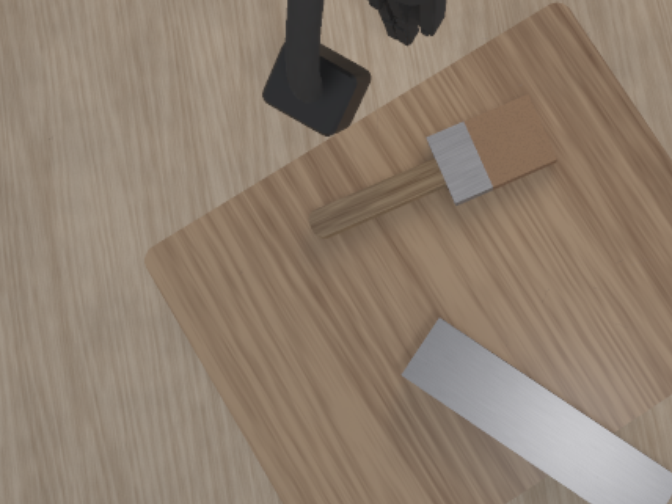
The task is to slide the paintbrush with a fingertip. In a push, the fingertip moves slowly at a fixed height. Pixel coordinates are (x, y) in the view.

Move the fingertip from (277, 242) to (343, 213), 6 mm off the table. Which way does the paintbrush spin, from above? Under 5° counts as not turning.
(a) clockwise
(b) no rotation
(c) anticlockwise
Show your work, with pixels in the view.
In the view, it goes mostly right.
The center of mass is at (449, 168).
The push's line passes through the center of mass.
Pushing right, through the center of mass, slides it with almost no turn.
Answer: b
